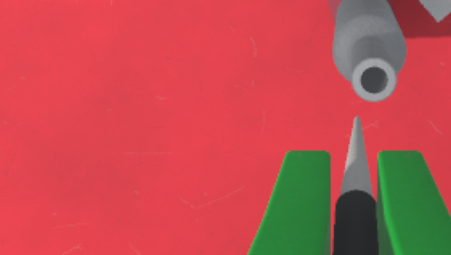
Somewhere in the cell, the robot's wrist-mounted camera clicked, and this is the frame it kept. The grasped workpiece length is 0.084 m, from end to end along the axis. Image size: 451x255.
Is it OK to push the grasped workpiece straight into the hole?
Not yet. Tilt the grasped workpiece's rear end 12° up in the image, pivoting on its leading end. Move the grasped workpiece 4.7 mm right and 2.9 mm up in the image. Then push it straight in.
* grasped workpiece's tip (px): (357, 119)
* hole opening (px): (374, 80)
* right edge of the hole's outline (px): (388, 80)
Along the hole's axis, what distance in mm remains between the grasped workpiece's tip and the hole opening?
Unclear when looking along the axis: roughly 24 to 45 mm. A side view would settle it.
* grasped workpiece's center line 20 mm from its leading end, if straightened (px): (358, 145)
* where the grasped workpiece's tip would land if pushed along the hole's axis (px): (356, 91)
